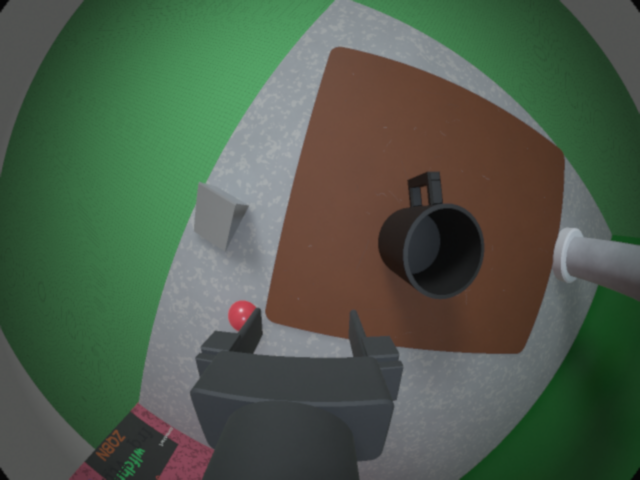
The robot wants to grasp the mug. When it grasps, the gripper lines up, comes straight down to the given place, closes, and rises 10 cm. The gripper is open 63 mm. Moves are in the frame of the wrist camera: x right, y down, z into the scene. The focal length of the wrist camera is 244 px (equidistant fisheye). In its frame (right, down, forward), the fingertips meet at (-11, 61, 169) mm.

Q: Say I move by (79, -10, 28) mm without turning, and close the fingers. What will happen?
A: A finger hits the mug on the way in.
